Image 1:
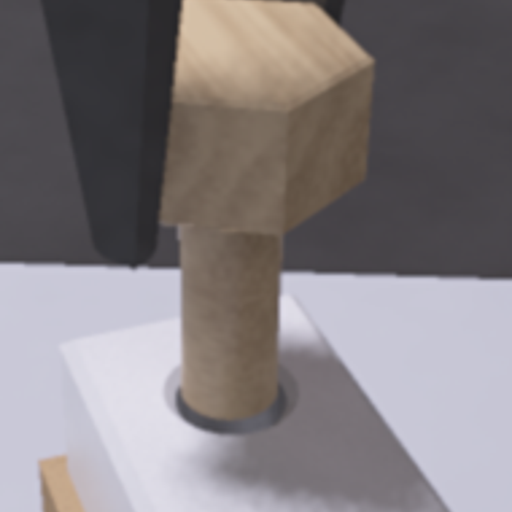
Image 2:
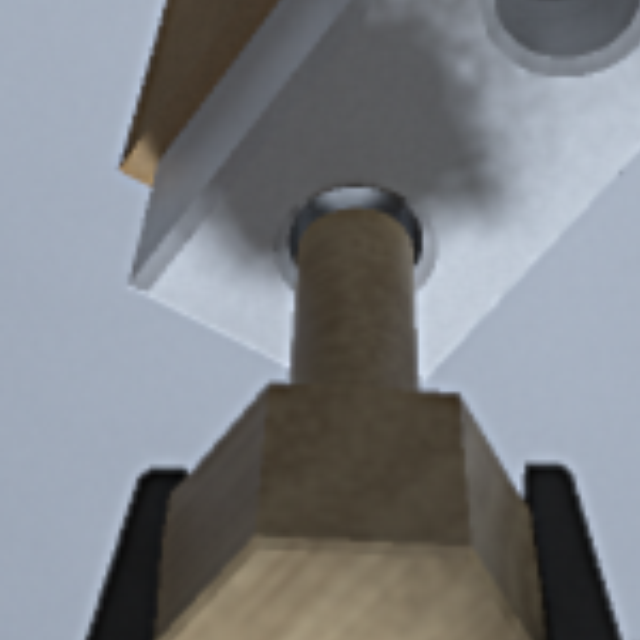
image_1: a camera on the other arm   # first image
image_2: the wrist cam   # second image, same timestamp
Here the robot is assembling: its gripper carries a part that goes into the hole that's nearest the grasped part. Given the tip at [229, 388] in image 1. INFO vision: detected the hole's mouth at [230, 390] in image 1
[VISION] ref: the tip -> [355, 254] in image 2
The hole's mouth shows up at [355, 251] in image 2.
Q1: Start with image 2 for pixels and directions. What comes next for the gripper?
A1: It's lined up and straight, so push it straight in.
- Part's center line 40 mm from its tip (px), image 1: [234, 60]
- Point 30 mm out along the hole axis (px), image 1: [234, 154]
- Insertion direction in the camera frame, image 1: [0.01, 0.83, 0.56]
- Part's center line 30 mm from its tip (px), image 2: [351, 523]
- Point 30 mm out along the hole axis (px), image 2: [352, 519]
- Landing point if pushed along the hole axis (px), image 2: [355, 253]
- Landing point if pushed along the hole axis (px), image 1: [229, 390]
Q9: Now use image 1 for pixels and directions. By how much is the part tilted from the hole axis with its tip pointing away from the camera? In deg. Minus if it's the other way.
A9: -0.1
